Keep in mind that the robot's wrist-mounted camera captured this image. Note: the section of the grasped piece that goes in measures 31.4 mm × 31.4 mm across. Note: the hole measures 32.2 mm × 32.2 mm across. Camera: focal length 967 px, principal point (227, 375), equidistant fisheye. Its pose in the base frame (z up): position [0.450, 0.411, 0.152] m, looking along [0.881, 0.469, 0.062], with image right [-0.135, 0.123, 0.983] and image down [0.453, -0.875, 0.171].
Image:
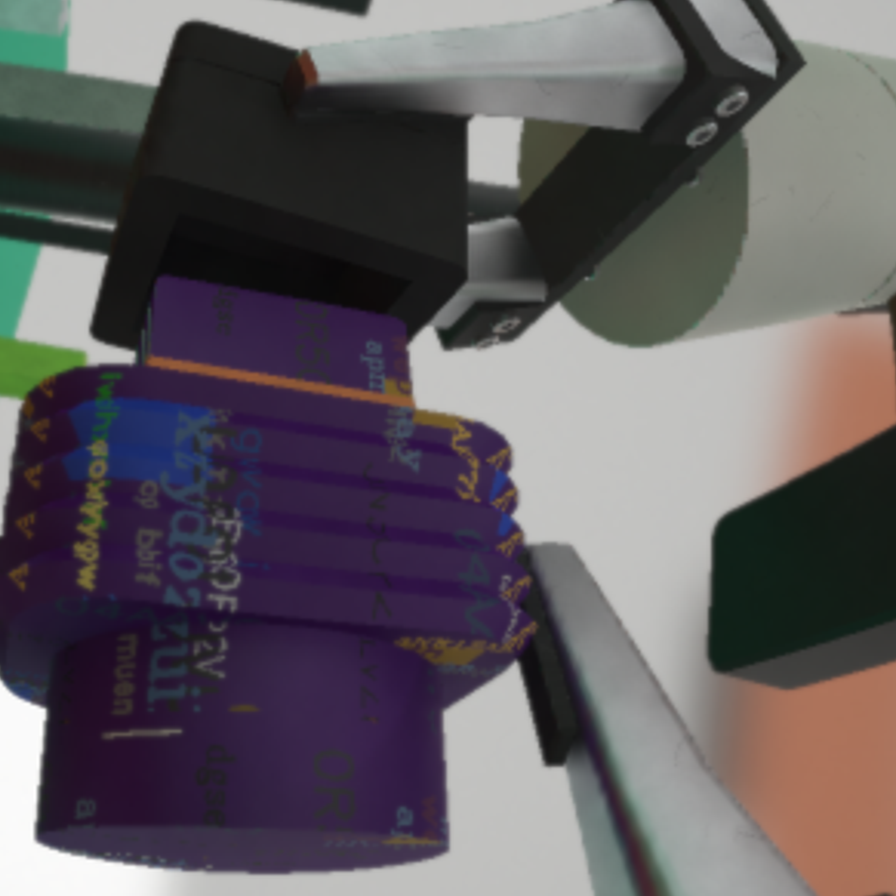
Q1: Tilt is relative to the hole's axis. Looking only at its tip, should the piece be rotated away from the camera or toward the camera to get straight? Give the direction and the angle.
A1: Toward the camera, 7.5°
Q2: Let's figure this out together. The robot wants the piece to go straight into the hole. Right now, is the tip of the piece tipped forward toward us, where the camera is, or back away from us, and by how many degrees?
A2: Back away from us, 7.5 degrees.
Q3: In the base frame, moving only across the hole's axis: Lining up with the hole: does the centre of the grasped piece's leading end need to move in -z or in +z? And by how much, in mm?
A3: +z, 0.5 mm
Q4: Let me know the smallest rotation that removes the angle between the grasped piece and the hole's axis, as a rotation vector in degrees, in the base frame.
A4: [6, 0, 8]
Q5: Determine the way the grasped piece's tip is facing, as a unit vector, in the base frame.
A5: [0.14, 0.99, -0.08]
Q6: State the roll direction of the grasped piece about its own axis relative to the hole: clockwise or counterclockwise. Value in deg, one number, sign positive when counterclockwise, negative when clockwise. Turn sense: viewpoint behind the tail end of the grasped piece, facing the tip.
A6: 2.7
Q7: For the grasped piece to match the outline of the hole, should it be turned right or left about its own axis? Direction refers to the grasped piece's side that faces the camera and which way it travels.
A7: right
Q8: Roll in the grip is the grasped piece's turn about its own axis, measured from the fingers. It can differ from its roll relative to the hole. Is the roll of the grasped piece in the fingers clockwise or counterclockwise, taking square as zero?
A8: clockwise
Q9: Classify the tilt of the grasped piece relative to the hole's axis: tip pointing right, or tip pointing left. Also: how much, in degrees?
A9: left, 6.3°
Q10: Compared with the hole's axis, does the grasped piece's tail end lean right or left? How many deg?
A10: right, 6.3°
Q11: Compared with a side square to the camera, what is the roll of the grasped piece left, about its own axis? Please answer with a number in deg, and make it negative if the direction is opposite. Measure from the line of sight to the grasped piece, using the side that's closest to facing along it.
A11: -14.4
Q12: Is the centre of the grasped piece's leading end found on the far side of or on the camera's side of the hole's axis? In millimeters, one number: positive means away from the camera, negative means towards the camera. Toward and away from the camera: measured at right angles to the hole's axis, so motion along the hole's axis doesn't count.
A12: -3.0
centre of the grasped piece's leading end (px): (251, 365)
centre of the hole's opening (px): (261, 307)
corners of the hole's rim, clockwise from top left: (178, 212), (413, 281), (327, 382), (131, 331)
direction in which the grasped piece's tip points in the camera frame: [0.02, -0.81, 0.58]
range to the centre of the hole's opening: 13.8 cm
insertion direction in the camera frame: [0.14, -0.87, 0.47]
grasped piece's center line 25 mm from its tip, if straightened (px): (225, 542)
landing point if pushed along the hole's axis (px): (262, 296)
